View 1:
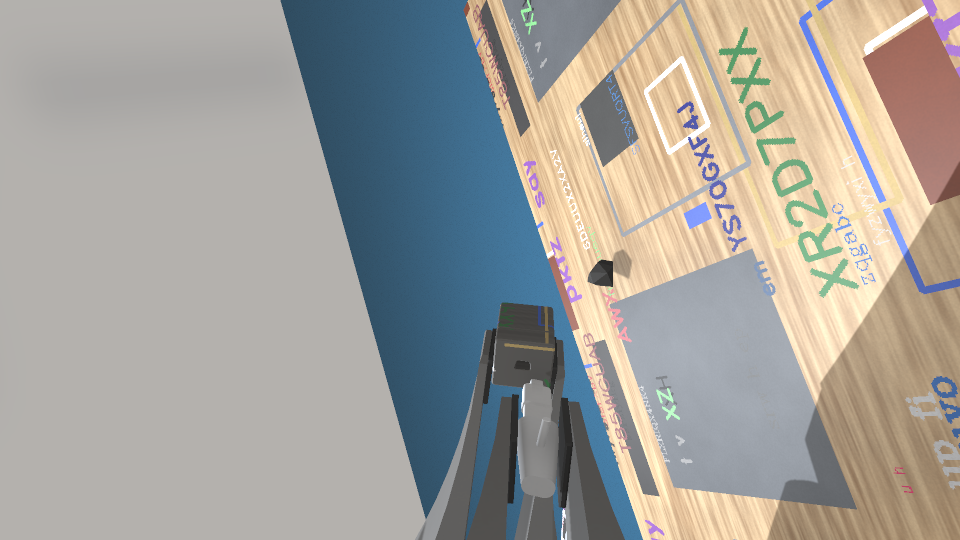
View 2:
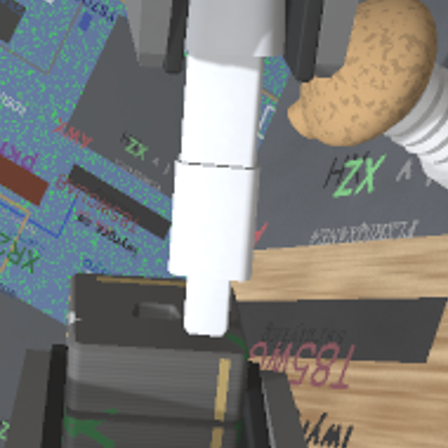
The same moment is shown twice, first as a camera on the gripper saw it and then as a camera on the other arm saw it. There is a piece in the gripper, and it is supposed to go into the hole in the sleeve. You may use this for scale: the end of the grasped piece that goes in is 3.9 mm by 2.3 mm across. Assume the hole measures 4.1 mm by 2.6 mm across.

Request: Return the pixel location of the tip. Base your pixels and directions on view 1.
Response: (536, 382)
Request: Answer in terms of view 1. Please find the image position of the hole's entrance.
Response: (522, 365)
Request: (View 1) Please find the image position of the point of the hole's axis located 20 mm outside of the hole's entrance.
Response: (520, 409)
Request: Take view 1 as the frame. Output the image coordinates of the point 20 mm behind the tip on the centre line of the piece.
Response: (537, 418)
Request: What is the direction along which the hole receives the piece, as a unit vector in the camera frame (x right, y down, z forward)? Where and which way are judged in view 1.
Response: [0.10, -0.36, 0.93]
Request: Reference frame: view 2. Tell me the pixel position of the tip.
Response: (205, 331)
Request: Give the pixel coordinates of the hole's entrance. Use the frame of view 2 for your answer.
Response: (155, 310)
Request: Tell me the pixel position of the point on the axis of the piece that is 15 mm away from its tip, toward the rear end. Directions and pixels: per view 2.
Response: (217, 168)
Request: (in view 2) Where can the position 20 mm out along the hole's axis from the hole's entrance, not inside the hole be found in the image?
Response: (173, 108)
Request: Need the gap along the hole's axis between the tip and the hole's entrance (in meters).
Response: 0.0007
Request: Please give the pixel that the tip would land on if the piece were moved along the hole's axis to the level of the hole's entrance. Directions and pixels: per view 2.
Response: (204, 338)
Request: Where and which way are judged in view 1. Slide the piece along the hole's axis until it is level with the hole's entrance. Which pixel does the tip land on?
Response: (536, 381)
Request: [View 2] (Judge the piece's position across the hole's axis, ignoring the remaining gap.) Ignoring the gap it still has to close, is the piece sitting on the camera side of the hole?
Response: Yes
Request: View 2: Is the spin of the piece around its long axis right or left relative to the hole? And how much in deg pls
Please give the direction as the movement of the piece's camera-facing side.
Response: 7° left
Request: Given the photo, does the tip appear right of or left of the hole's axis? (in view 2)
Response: Right
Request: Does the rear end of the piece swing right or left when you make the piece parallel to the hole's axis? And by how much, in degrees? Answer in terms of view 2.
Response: 1° right
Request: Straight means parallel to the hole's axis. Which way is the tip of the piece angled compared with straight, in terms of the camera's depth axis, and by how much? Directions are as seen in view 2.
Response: Toward the camera, 8°
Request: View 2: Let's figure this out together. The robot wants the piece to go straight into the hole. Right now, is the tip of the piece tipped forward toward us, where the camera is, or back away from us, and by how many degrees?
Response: Forward toward us, 8 degrees.
